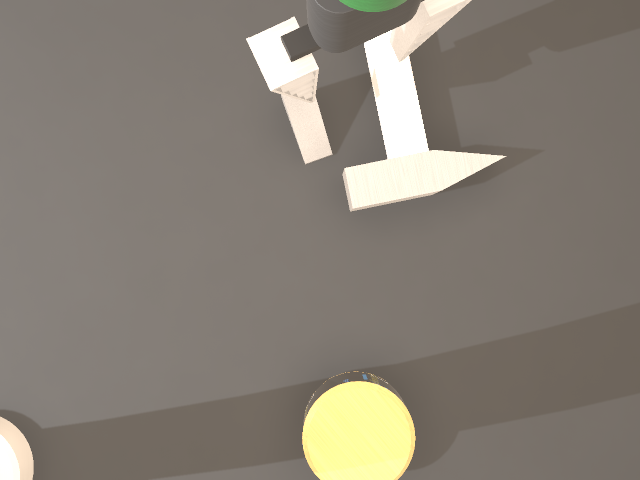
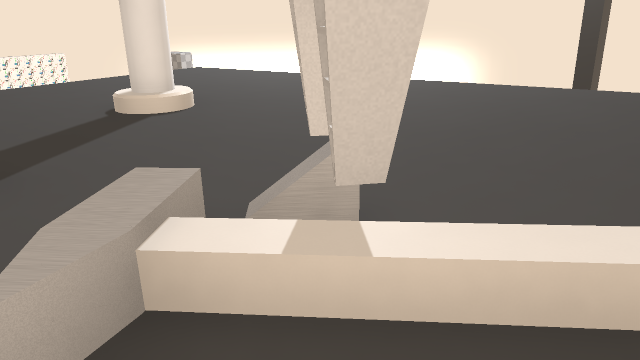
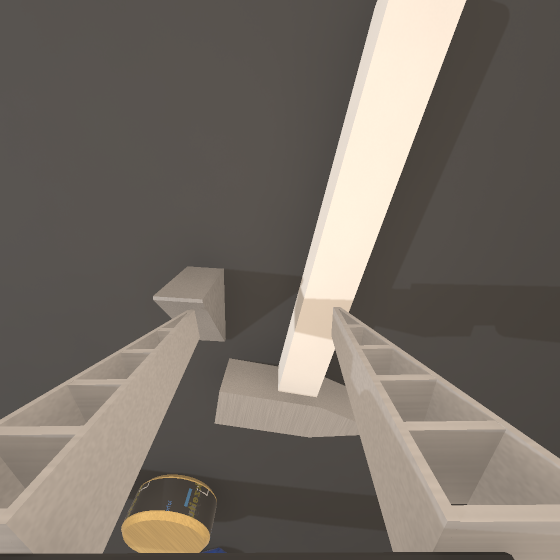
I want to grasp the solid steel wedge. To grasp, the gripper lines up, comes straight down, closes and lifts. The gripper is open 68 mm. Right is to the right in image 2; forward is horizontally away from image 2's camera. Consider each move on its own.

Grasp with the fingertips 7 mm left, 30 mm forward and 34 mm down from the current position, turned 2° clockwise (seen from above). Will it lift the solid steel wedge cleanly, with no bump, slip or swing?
Yes

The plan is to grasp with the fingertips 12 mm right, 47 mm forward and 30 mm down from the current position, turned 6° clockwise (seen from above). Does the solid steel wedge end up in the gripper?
Yes.

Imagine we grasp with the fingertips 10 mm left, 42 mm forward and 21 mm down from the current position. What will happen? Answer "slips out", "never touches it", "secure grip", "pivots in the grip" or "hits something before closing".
secure grip
